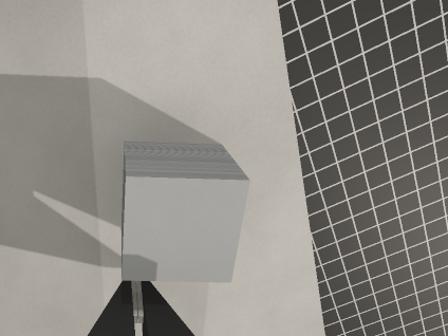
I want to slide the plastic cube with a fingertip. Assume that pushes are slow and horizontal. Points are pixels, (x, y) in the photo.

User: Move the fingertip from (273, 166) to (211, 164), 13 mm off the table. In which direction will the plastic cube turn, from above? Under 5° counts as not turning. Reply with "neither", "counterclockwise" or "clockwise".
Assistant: counterclockwise
